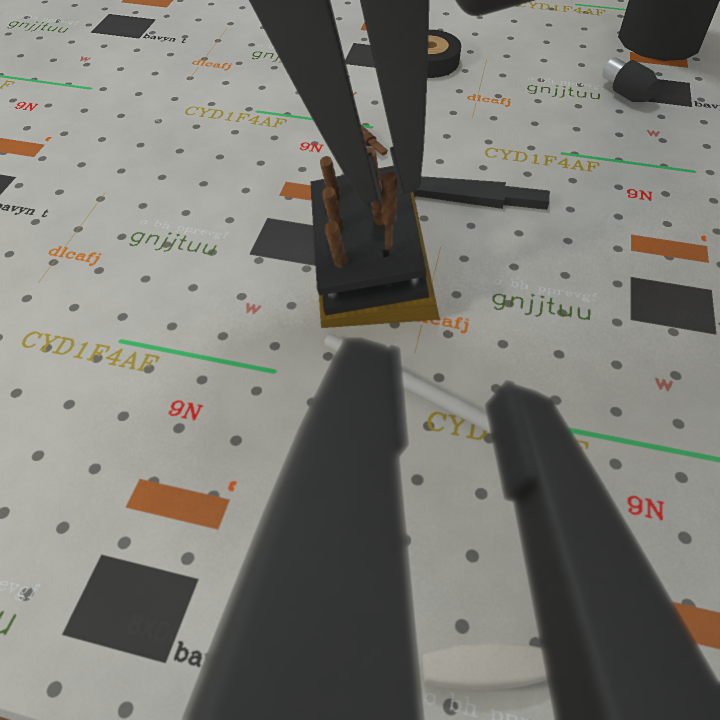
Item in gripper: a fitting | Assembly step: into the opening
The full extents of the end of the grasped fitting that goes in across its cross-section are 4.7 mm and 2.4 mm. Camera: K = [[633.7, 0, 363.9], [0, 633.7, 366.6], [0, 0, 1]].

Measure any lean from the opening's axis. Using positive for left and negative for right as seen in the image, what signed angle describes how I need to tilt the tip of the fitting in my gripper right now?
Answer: -8°
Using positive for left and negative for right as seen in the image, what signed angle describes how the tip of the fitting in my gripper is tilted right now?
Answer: 8°
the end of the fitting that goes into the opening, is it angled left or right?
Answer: left
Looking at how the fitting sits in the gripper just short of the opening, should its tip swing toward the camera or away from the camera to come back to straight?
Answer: Its tip should swing 5° away from the camera.
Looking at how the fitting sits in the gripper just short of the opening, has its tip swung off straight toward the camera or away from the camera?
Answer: Its tip has swung 5° toward the camera.
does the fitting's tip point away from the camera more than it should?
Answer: no
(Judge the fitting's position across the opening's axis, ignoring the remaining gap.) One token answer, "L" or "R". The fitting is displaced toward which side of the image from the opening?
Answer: R
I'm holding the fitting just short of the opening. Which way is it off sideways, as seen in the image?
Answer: Right.
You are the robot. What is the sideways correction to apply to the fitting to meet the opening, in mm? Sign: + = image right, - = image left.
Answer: -1.8 mm
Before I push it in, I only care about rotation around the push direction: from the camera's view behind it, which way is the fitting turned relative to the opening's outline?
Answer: Clockwise
